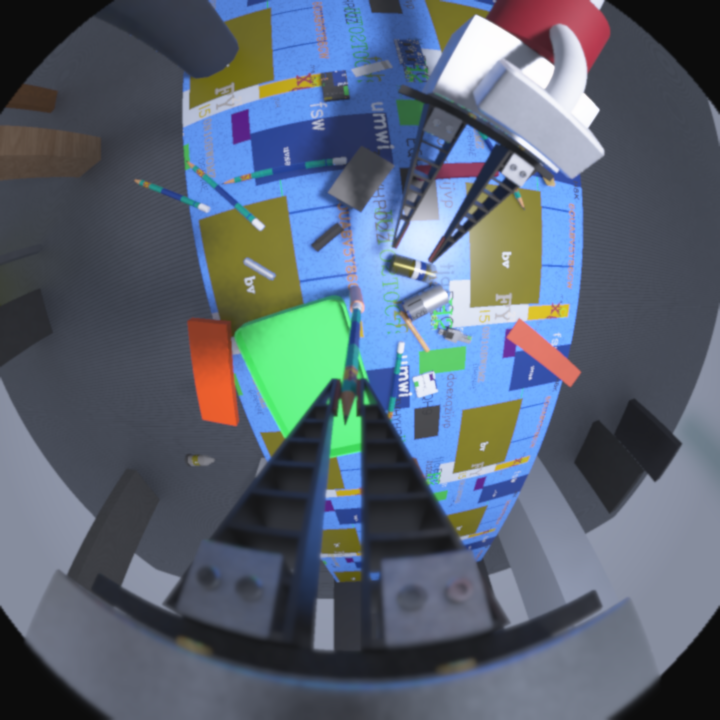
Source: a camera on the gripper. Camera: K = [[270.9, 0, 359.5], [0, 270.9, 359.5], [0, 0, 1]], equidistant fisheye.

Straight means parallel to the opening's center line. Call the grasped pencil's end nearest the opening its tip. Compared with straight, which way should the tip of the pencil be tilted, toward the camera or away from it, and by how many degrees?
Away from the camera, 3°

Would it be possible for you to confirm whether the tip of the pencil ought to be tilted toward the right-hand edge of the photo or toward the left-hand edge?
It ought to be tilted toward the left-hand edge.

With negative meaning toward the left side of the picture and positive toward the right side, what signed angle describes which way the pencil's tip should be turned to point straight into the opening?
-4°

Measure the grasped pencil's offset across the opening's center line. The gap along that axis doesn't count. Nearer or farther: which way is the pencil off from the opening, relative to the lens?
Nearer

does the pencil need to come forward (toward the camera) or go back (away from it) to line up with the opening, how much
back, 4.4 mm
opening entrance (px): [357, 307]
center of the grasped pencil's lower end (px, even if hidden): [357, 306]
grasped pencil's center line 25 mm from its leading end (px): [356, 316]
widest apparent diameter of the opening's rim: 10 px
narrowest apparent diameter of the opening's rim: 10 px
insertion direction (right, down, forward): [-0.04, -0.45, 0.89]
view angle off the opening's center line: 16 deg
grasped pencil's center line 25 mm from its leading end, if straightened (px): [358, 314]
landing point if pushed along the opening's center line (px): [356, 303]
